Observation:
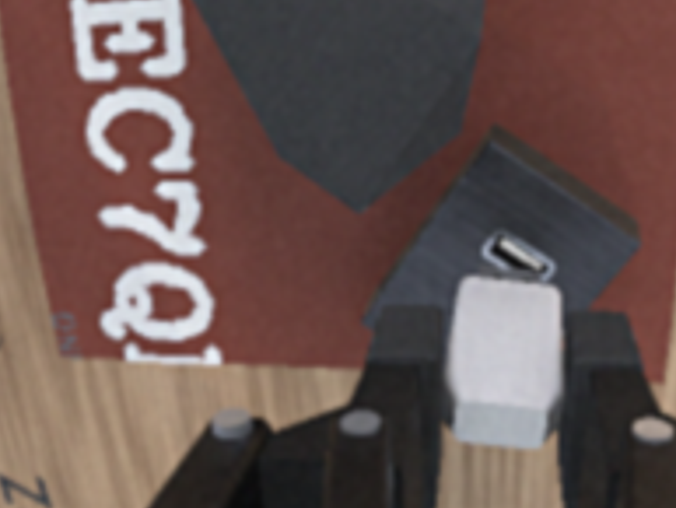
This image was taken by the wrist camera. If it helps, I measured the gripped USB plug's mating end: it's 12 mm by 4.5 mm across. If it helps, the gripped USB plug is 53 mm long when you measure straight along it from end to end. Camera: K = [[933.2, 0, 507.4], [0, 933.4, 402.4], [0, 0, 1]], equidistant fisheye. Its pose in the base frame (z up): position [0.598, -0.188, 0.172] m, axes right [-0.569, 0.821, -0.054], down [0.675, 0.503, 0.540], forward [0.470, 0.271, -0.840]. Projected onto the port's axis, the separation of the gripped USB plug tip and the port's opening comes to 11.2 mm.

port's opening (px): (518, 259)
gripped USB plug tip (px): (509, 278)
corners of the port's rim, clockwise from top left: (500, 233), (551, 266), (536, 284), (486, 251)
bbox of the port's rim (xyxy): [486, 233, 551, 284]
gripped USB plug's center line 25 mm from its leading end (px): (505, 336)
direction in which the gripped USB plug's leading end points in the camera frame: [0.03, -0.51, 0.86]
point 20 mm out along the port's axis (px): (514, 302)
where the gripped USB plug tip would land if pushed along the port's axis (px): (512, 255)
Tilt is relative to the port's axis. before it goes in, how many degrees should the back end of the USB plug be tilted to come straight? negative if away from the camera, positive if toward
-2°
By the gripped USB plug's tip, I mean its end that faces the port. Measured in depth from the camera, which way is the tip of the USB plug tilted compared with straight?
Away from the camera
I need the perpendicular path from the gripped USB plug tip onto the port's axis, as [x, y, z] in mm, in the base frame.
[0.0, 1.5, 0.0]
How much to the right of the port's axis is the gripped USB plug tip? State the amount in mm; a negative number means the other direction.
-1.3
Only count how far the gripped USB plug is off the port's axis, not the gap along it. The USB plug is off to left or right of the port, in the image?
Left
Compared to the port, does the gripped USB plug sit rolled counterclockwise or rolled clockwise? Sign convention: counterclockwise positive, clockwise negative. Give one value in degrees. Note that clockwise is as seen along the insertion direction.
28
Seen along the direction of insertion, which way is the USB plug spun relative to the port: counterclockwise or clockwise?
It's spun counterclockwise.
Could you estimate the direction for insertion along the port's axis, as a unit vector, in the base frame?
[0.00, 0.00, -1.00]
